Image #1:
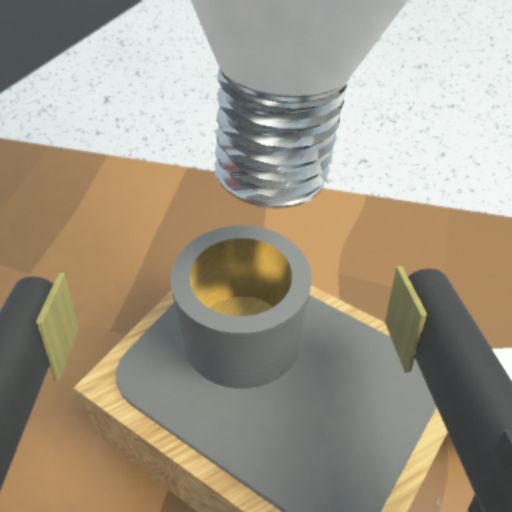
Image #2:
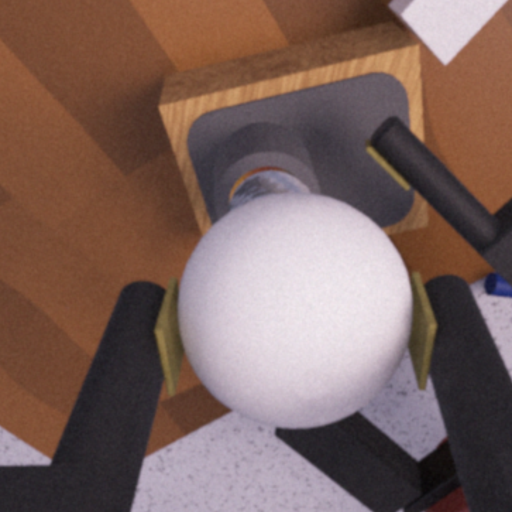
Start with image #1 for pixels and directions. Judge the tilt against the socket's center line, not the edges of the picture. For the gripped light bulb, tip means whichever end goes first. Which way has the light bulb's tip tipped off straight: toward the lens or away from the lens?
Toward the lens, by 2°.

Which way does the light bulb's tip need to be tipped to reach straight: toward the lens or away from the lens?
Away from the lens, by 2°.

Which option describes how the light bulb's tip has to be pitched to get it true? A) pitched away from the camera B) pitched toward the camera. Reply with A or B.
A

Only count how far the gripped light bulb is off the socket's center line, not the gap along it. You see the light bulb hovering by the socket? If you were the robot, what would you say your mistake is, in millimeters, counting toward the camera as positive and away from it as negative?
-8.1 mm

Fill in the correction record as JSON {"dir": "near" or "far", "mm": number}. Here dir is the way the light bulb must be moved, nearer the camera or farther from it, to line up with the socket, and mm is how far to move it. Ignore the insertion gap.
{"dir": "near", "mm": 8.1}

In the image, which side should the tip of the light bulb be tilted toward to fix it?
Right

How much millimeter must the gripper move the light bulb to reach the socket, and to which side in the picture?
6.8 mm to the left

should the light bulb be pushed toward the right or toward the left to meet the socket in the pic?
toward the left

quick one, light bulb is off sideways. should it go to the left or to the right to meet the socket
to the left
